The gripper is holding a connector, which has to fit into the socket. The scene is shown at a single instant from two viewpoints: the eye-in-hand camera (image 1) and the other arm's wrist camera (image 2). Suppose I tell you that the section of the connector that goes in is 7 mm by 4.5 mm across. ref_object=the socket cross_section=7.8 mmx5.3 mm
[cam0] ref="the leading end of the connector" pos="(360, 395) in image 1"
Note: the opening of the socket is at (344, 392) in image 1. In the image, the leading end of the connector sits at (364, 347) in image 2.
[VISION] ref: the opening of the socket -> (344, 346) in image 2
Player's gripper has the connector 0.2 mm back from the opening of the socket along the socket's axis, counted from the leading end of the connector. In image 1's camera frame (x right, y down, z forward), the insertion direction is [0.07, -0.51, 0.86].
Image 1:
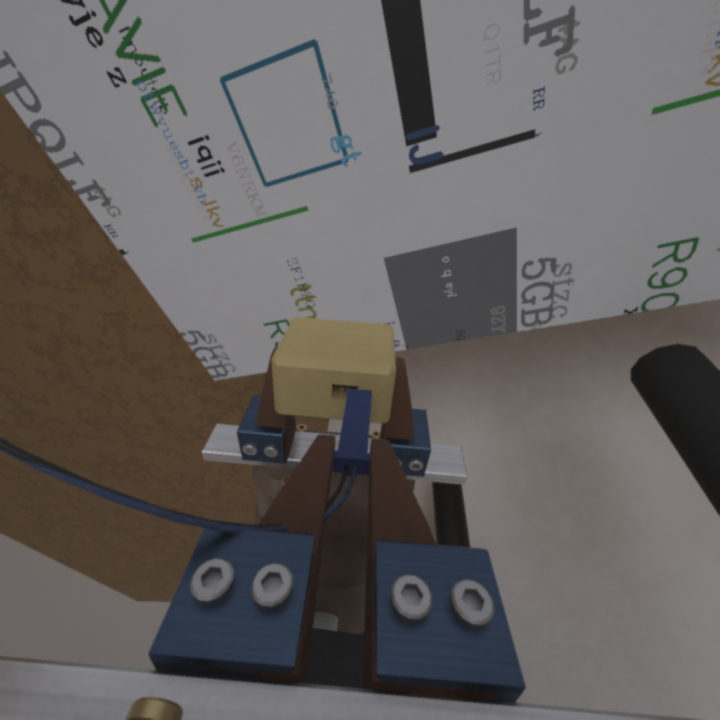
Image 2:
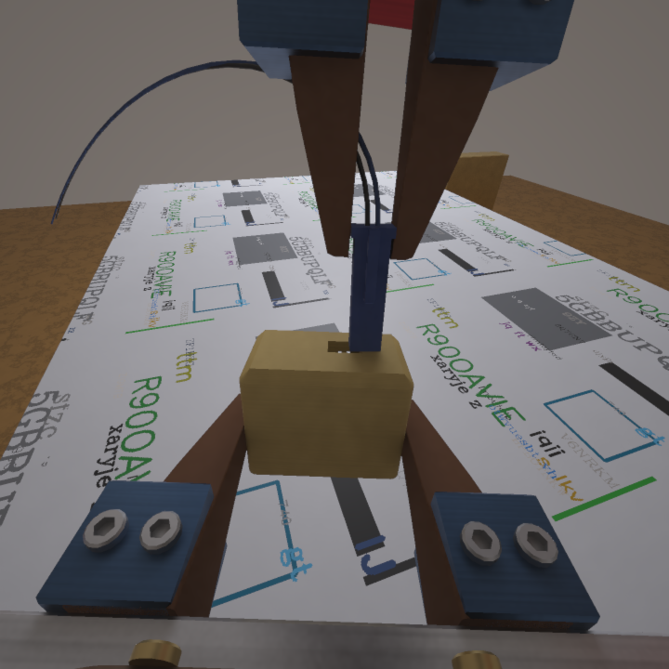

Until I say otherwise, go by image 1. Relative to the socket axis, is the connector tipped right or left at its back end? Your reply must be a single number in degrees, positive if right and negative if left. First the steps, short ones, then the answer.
Tip at (360, 395)
20 mm back along its center line: (354, 443)
If it were straight, that would be at (355, 443)
The difference has a component of 1.7 px left
At about 4.04 px/mm, that's 1.7 / 4.04 = 0.4 mm
Its back end leans asin(0.4 / 20) = 1° that way, so its tip points right
Final answer: -1
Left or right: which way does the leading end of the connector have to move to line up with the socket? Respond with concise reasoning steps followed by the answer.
Tip at (360, 395), socket at (344, 392)
Gap along the axis ≈ 0.2 mm
Pushed straight in, it lands at (360, 394)
Its miss has a component of 15.4 px right
Scale that way ≈ 3.38 px/mm
Offset = 15.4 / 3.38 = 4.6 mm
Final answer: Left
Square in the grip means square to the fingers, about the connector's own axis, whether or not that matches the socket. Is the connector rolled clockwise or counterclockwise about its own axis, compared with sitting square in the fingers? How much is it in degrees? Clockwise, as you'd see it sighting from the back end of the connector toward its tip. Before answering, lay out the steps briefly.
Across its tip, its midline runs from (348, 394) to (371, 395)
Square in the fingers, that would run from (348, 393) to (371, 396)
So it's rolled about 2° counterclockwise
Final answer: Counterclockwise, 2°
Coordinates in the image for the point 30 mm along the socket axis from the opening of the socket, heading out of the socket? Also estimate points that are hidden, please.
(332, 472)
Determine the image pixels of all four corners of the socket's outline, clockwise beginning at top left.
(332, 384), (358, 386), (357, 400), (331, 398)
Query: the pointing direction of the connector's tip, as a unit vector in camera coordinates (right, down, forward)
[0.09, -0.51, 0.86]
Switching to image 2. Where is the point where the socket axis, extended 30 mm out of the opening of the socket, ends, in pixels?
(352, 211)
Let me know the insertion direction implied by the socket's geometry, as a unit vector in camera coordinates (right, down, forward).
[-0.03, 0.89, 0.46]
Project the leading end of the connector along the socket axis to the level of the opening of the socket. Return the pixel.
(364, 348)
